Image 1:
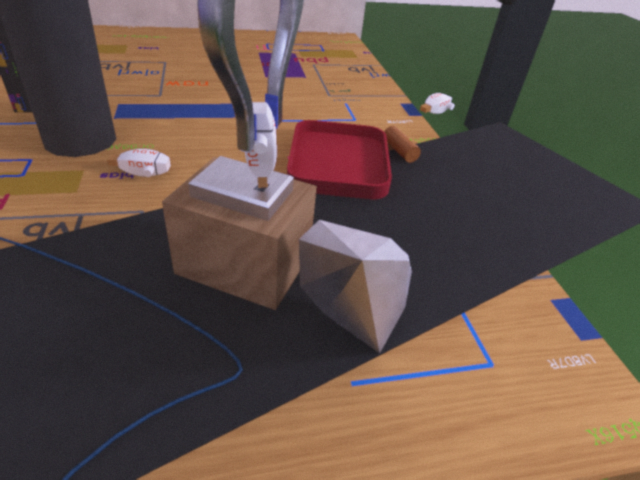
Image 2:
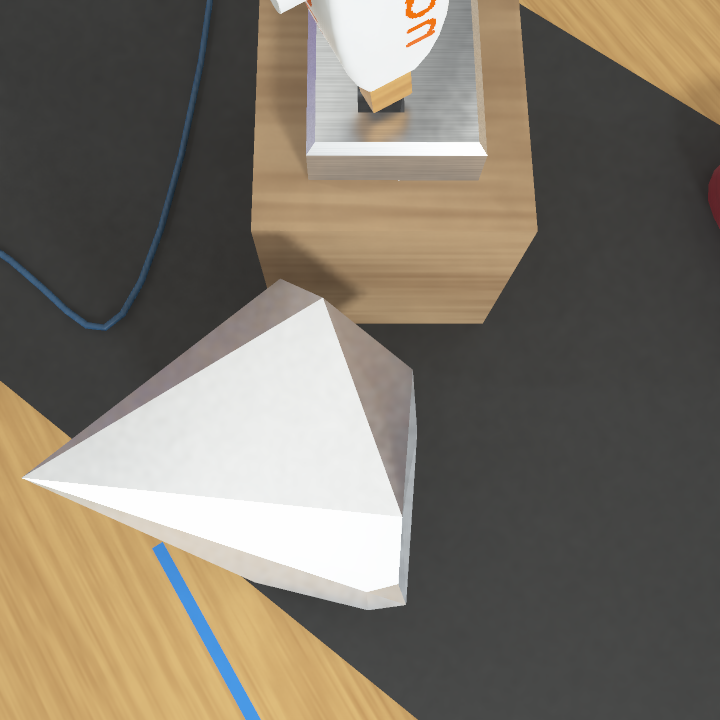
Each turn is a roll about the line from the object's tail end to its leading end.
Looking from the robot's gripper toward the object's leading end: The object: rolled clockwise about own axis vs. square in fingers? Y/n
No
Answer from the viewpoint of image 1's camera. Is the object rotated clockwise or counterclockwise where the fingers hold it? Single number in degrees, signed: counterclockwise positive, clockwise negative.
+27
